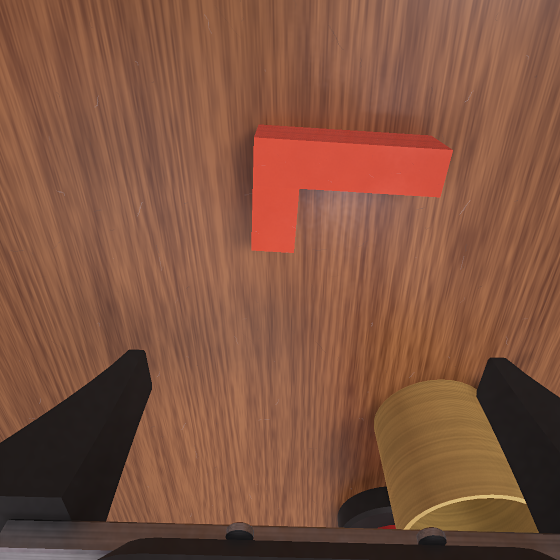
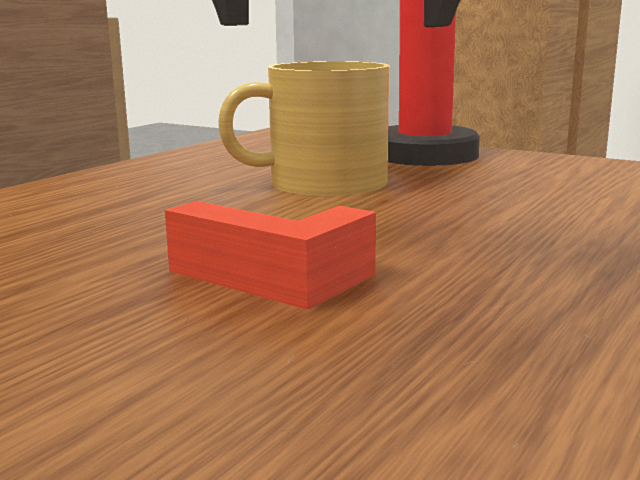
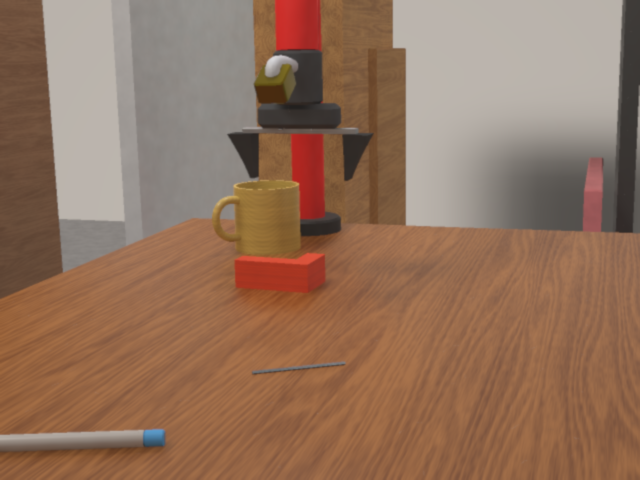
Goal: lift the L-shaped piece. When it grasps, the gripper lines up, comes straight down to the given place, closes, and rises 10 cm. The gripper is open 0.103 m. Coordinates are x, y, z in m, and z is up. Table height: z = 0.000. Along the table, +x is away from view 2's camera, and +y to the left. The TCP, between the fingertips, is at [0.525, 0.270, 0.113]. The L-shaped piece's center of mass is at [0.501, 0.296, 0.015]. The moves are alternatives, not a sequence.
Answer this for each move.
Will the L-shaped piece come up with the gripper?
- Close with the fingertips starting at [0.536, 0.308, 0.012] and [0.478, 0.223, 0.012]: Yes
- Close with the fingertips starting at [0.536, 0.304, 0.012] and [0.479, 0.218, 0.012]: Yes
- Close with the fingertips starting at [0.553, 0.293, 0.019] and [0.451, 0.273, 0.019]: Yes
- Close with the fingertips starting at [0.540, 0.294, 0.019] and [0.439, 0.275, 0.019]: Yes
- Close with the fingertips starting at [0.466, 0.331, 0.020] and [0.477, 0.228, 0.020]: No
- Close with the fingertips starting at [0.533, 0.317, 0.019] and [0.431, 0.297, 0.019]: Yes
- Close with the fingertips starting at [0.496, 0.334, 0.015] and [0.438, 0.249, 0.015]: No
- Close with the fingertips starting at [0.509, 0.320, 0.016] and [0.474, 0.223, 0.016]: No
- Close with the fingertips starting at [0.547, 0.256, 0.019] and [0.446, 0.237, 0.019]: No
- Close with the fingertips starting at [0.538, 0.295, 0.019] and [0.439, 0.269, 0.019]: Yes
